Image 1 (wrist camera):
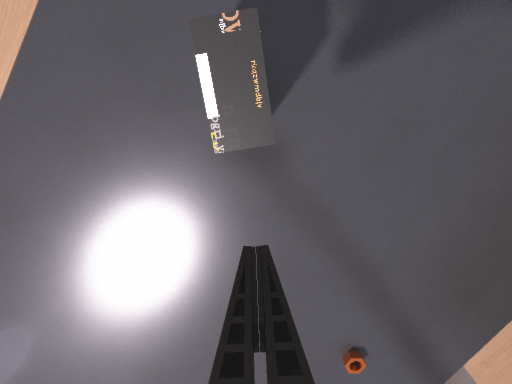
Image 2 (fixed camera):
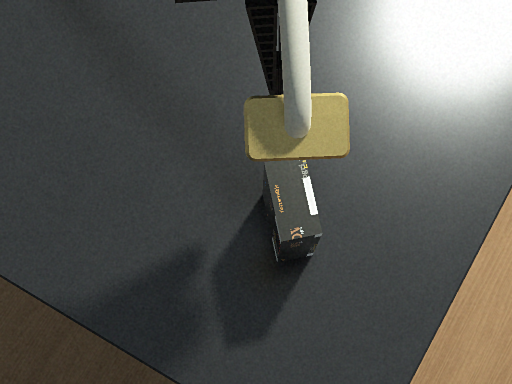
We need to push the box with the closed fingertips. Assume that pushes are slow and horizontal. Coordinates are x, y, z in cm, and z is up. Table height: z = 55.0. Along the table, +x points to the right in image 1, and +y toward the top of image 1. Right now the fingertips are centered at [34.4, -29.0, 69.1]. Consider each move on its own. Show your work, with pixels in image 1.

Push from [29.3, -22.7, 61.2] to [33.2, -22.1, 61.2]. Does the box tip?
Center of mass: [238, 87]
Path: [165, 98] to [232, 87]
The push is 6.2 cm up, and the edge of the base is 1.5 cm past the center of mass.
Tipping takes table friction over about 0.2, and most tables have more.
Answer: Yes.

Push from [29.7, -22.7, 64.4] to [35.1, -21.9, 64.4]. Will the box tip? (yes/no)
Center of mass: [238, 87]
Path: [158, 98] to [268, 80]
The push is 9.4 cm up, and the edge of the base is 1.5 cm past the center of mass.
Tipping takes table friction over about 0.2, and most tables have more.
Answer: yes

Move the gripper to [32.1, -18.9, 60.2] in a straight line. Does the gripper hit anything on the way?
Path of the gripper's tip: [256, 259] to [213, 30]
Height above the table: 14.1 cm to 5.2 cm
After 6.3 cm, a finger hits the box at [237, 148].
Answer: Yes
